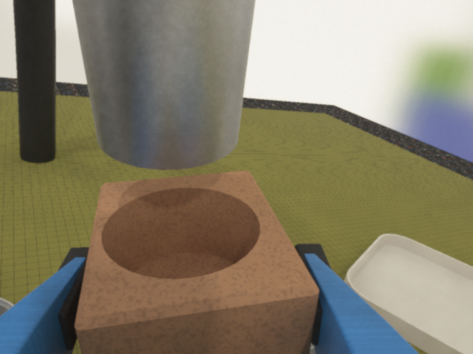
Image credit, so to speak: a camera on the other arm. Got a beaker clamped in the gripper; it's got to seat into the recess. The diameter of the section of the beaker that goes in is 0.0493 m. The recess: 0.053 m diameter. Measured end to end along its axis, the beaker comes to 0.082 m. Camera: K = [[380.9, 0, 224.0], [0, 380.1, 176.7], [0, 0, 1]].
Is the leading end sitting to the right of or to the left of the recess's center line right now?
left

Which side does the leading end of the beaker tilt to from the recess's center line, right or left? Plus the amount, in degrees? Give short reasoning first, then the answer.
Leading end at (169, 134)
30 mm back along its center line: (167, 48)
If it were straight, that would be at (163, 46)
The difference has a component of 4.0 px right
At about 3.17 px/mm, that's 4.0 / 3.17 = 1.3 mm
Its back end leans asin(1.3 / 30) = 2° that way, so its leading end points left
=> left, 2 degrees

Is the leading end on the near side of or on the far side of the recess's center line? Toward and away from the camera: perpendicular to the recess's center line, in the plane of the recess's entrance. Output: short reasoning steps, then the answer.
Leading end at (169, 134), recess at (182, 225)
Gap along the axis ≈ 25.1 mm
Pushed straight in, it lands at (173, 195)
Its miss has a component of 30.5 px to the far side
Scale that way ≈ 1.44 px/mm
Offset = 30.5 / 1.44 = 21.2 mm
=> far side

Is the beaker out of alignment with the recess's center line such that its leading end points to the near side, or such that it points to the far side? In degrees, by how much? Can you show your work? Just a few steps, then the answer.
If it were straight, the beaker would be seen about 70° from end-on
It's seen about 64° from end-on
Its back end leans 70 - 64 = 6° to the near side, so its leading end points to the far side
=> far side, 6 degrees
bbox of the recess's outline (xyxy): [101, 187, 259, 278]
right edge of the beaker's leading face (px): (236, 133)
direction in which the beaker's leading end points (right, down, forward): [-0.06, 0.84, 0.53]
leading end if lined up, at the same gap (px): (178, 157)
